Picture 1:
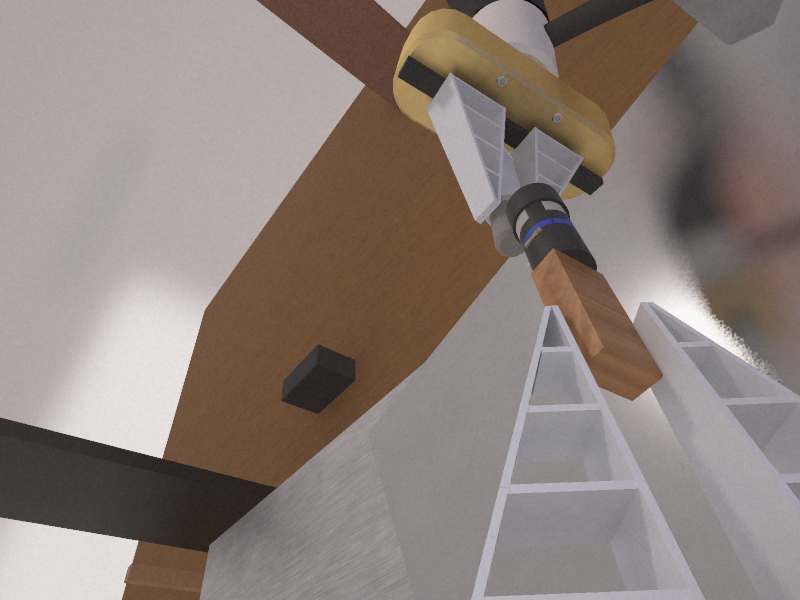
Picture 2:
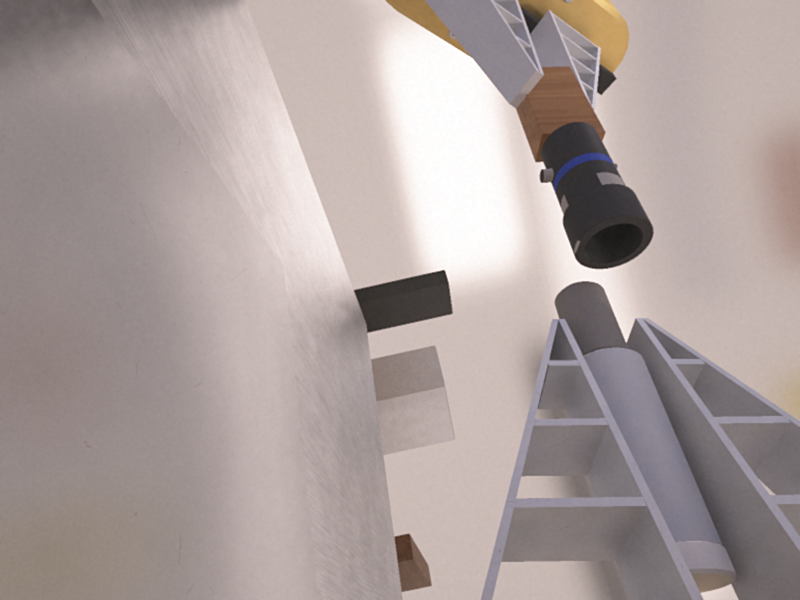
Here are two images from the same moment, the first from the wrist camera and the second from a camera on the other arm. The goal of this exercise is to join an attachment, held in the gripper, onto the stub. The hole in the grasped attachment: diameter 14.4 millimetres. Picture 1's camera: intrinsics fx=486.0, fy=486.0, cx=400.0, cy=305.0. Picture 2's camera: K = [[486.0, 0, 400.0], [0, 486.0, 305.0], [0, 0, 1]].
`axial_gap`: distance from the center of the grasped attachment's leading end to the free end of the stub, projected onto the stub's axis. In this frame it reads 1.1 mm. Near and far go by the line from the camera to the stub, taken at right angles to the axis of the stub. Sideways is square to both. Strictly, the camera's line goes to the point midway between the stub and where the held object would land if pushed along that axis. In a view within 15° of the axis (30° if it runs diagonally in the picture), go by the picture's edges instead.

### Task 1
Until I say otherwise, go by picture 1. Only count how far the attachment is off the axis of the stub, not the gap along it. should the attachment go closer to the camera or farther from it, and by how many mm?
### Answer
farther from the camera, 14.6 mm
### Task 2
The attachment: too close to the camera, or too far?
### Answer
Too close
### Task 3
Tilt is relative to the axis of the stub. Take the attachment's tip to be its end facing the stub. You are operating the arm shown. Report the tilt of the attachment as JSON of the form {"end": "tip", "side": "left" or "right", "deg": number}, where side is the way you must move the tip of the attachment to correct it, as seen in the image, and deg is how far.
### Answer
{"end": "tip", "side": "right", "deg": 4.7}
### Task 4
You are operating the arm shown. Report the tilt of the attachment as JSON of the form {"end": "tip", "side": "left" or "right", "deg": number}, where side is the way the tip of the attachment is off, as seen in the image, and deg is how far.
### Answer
{"end": "tip", "side": "left", "deg": 4.7}
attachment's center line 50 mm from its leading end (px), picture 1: [574, 289]
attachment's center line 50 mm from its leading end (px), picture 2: [563, 133]
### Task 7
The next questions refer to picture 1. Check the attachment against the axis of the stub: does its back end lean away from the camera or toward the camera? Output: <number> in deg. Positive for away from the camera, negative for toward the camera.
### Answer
-0.9
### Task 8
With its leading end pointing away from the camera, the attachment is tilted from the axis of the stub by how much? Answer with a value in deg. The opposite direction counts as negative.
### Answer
0.9
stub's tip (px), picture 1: [513, 245]
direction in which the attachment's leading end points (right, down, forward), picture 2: [0.05, 0.79, -0.61]
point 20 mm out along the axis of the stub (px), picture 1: [520, 276]
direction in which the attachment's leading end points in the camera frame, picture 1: [-0.03, -0.62, 0.78]
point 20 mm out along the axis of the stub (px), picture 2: [561, 247]
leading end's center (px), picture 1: [532, 207]
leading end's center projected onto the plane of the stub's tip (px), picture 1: [532, 206]
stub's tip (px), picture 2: [578, 294]
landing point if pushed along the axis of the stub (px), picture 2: [614, 247]
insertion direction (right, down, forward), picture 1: [0.04, -0.66, 0.75]
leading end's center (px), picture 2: [613, 244]
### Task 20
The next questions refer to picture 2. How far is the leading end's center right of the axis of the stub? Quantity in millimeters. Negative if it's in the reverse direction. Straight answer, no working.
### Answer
12.8
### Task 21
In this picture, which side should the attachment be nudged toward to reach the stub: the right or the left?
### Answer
It should be nudged toward the left.
